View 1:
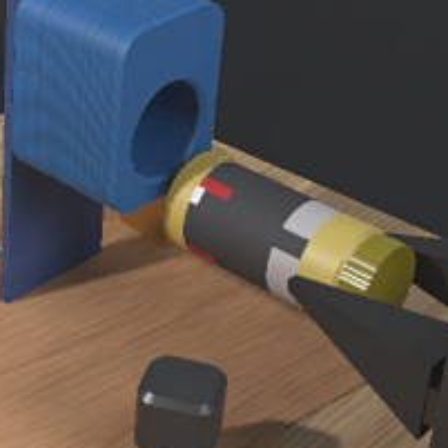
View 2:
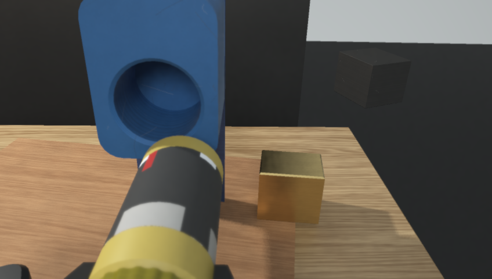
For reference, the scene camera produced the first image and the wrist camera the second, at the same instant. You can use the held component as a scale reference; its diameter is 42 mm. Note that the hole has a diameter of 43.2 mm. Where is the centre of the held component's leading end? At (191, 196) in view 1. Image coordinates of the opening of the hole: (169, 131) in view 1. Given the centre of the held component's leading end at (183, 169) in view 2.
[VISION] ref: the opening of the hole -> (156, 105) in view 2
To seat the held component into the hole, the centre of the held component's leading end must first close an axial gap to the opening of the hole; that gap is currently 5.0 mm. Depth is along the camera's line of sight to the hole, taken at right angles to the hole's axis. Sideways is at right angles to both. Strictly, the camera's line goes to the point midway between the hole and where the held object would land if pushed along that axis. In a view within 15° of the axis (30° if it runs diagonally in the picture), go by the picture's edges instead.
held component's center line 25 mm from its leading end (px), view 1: (237, 218)
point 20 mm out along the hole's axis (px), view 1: (206, 149)
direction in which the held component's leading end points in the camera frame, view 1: [-0.75, -0.35, 0.57]
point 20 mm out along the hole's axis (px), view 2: (147, 122)
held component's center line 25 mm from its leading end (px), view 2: (175, 198)
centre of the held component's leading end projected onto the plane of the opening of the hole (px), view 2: (184, 164)
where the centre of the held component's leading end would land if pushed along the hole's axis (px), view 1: (182, 191)
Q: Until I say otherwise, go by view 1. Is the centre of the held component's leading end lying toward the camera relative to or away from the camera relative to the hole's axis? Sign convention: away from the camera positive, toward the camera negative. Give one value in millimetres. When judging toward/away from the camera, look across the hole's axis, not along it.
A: 30
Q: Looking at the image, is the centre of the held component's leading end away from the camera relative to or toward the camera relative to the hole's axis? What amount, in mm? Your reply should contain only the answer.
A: away, 30 mm
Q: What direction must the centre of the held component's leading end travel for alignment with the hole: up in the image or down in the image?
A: up
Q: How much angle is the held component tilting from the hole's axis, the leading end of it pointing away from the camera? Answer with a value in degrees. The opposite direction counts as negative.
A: 0
